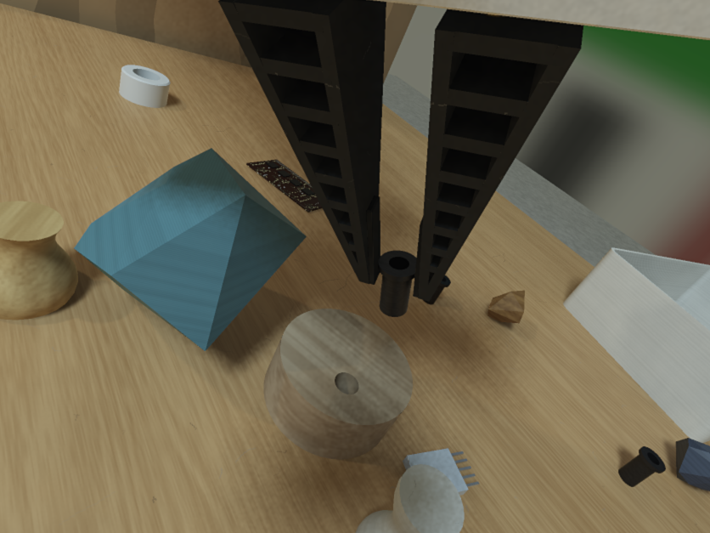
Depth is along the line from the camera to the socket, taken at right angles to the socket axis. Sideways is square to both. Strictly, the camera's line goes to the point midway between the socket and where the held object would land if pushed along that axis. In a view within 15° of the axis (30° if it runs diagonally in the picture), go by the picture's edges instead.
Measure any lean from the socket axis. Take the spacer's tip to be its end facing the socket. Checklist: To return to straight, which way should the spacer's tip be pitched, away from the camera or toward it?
The tip should be pitched 13° toward the camera.
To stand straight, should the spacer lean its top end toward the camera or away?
away
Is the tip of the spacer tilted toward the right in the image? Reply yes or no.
yes
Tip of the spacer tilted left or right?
Right
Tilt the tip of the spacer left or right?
Left
